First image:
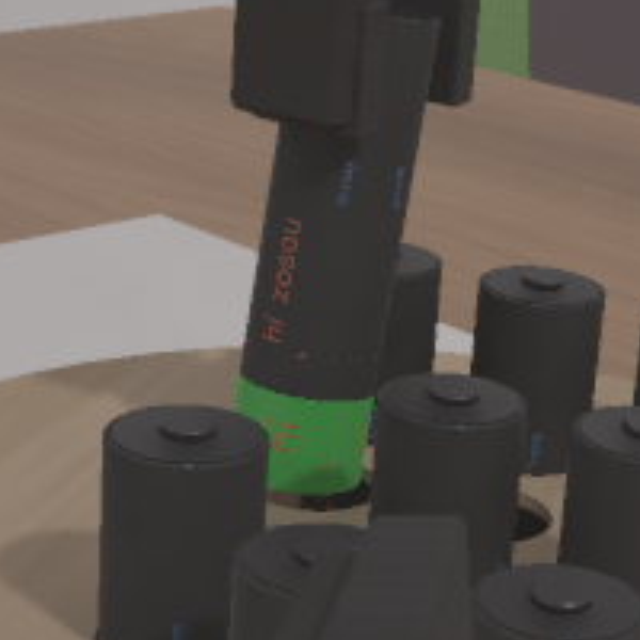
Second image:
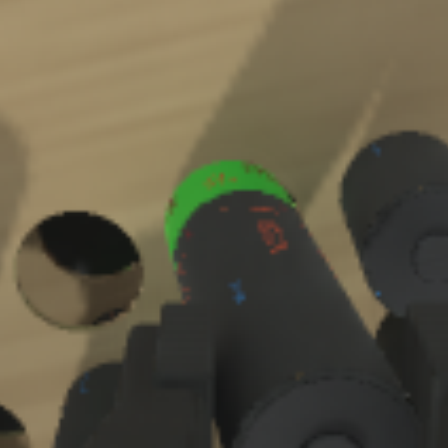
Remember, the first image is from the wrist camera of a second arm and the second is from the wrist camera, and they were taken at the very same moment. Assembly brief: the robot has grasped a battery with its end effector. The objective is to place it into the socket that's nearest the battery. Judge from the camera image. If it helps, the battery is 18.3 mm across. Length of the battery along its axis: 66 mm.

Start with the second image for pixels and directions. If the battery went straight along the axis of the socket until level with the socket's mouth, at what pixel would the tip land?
x=228, y=218

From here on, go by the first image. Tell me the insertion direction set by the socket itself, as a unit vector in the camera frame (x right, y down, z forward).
[-0.13, 0.93, 0.35]

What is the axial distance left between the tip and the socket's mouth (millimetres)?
1.3

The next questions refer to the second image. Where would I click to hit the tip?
x=228, y=221

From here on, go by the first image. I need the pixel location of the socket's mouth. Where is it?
x=313, y=482

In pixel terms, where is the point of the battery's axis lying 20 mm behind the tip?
x=315, y=334

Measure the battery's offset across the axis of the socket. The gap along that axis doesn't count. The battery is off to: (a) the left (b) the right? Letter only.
a

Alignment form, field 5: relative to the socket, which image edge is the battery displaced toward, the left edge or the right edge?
Left edge

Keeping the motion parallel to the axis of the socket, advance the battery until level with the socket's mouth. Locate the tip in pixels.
x=291, y=481

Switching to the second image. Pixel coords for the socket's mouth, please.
x=240, y=234

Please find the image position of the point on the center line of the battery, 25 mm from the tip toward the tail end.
x=257, y=289

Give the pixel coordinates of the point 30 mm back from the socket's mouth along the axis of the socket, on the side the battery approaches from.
x=244, y=313

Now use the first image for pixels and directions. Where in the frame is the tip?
x=292, y=473

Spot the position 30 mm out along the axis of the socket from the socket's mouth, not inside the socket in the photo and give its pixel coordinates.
x=327, y=277

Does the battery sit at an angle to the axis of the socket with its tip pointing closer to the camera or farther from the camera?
Closer

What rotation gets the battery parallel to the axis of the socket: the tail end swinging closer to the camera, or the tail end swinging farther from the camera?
Closer

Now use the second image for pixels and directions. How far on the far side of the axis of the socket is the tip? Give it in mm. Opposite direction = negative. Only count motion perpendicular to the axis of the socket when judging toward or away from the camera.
-2.5

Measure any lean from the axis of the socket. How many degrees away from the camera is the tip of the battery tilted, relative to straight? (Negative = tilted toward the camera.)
-2°

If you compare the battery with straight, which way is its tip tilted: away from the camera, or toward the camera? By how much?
Toward the camera, 2 degrees

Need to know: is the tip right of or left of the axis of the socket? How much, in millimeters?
1.6 mm left

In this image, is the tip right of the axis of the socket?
No
